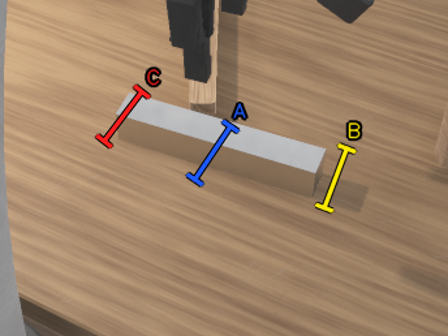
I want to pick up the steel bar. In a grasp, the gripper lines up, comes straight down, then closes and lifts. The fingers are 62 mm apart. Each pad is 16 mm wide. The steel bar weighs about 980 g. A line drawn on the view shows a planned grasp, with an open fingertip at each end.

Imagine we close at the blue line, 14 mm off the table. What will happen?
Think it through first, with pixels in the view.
Open fingertips: (194, 179) and (230, 126)
Way in: clear.
The fingers overlap it by 16 mm from their tips.
Width at the pads: 26 mm
Once gripped, the pads press on it head-on.
Weight: about 980 g
Center of mass: (217, 143), 1 mm horizontally from the middle of where it's gripped
The pads can hold that.
Answer: It's held firmly, and lifts cleanly.
